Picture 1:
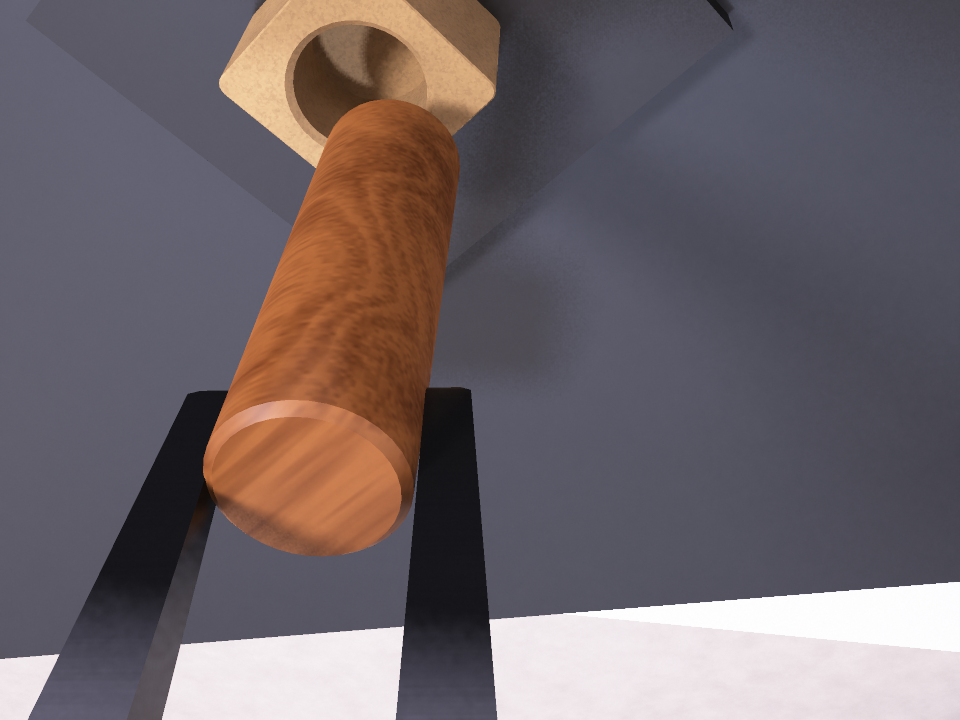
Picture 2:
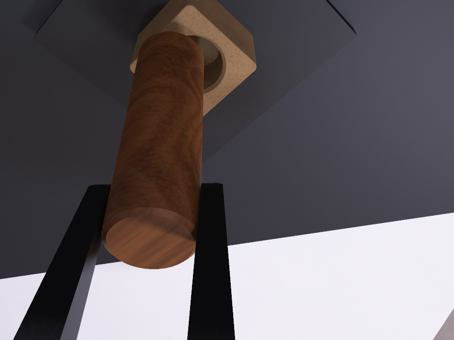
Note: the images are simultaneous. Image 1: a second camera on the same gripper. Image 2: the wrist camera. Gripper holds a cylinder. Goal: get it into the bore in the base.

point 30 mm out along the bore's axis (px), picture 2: (189, 99)
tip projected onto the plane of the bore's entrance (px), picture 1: (399, 133)
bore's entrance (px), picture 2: (192, 65)

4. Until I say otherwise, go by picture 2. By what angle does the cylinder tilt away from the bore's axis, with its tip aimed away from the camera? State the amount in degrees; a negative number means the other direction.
-4

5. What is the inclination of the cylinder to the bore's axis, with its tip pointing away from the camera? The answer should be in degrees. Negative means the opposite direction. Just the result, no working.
-4
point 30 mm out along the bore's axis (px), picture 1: (338, 164)

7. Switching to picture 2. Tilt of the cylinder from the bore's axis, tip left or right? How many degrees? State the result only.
1° left
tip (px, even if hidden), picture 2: (171, 59)
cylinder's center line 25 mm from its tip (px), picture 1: (378, 218)
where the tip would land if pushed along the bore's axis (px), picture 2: (173, 47)

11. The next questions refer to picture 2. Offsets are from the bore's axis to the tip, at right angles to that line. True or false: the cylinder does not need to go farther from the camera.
False

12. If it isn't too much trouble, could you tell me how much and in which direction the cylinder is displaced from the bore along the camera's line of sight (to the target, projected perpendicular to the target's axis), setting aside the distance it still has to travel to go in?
8.0 mm toward the camera
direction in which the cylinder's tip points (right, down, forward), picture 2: [-0.02, -0.69, 0.72]
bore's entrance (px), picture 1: (359, 92)
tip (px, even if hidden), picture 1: (393, 160)
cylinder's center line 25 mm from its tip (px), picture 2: (167, 92)

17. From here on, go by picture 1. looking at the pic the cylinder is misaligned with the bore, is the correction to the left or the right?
to the left

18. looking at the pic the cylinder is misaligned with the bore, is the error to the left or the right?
to the right
